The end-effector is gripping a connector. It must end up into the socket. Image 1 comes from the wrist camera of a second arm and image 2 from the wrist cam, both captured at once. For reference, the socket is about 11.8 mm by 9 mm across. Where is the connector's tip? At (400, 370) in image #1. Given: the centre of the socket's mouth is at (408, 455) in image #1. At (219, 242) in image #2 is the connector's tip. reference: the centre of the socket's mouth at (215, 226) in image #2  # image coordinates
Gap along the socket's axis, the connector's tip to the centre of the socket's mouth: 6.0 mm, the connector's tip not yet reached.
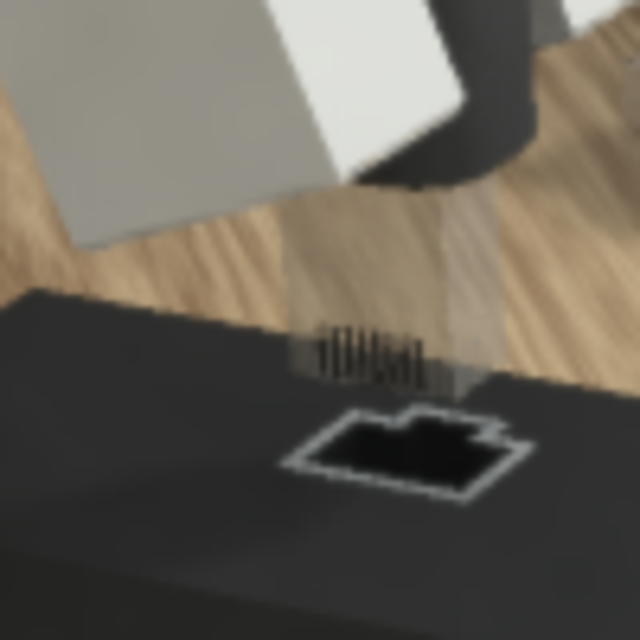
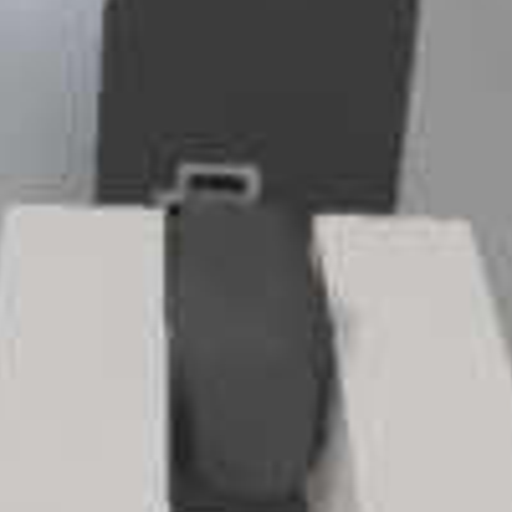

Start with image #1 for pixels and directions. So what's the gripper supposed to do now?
It's lined up and straight, so slide it straight in.
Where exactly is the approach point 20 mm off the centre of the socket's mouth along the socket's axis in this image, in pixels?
(381, 164)
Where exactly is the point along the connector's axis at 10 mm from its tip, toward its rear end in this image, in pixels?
(388, 222)
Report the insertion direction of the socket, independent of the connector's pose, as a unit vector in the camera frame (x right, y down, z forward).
[-0.01, 0.90, 0.44]
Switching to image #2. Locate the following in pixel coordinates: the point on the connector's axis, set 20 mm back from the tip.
(232, 311)
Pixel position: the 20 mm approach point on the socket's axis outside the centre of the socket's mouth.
(232, 288)
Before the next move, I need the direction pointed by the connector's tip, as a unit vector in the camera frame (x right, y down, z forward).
[-0.14, -0.31, 0.94]
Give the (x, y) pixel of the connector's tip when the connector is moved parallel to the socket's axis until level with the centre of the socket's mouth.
(215, 225)
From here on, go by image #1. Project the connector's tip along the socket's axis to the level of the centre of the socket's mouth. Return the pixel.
(408, 455)
